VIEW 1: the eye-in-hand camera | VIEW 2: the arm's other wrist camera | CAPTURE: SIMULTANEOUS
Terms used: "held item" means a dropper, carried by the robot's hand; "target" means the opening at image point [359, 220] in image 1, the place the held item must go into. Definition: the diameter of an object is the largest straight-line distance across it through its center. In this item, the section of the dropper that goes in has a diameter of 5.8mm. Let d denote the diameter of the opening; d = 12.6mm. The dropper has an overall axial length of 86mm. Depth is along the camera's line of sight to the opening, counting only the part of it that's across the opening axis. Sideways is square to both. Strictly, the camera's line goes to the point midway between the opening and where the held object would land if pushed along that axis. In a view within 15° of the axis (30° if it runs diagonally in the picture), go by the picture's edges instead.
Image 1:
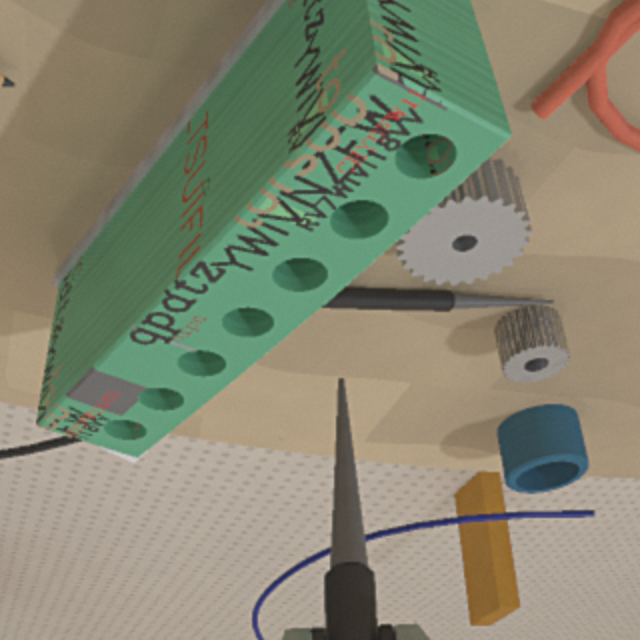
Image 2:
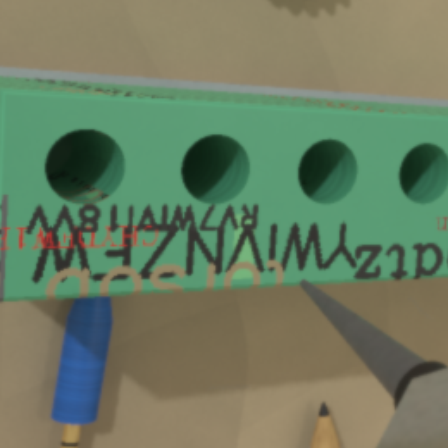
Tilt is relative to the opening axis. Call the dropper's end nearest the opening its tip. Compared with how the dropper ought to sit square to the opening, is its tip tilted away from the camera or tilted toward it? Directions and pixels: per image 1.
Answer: Away from the camera
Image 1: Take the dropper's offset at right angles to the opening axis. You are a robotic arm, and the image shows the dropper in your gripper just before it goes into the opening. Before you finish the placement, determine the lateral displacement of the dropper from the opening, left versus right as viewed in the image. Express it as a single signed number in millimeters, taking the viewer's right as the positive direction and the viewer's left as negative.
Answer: -6 mm
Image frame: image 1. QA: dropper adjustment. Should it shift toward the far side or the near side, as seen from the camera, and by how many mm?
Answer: Far side, 9 mm
